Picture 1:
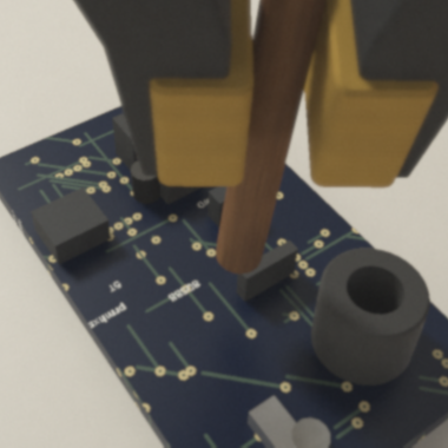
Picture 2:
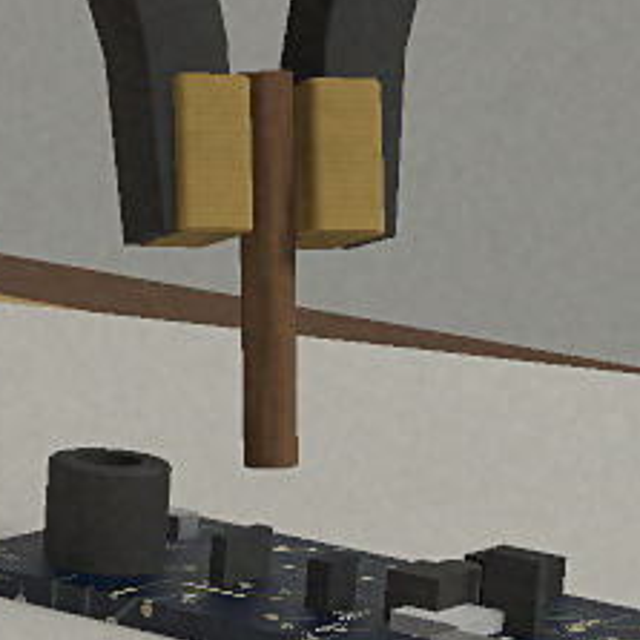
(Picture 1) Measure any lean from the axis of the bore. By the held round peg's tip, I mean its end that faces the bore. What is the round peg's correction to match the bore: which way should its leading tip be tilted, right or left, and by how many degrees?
Right, 5.0 degrees

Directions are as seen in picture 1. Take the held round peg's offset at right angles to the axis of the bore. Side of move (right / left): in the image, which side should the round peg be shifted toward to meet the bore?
Right

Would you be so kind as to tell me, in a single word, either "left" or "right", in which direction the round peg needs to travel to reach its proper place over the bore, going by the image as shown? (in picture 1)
right

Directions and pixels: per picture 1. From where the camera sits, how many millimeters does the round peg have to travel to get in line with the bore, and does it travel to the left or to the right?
19.6 mm, to the right

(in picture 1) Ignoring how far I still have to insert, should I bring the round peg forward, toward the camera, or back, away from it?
I should bring it forward.

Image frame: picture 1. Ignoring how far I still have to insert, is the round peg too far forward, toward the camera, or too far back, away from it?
It's too far back.

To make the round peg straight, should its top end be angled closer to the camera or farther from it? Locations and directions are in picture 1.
It should be angled farther from the camera.

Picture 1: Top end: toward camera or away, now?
toward
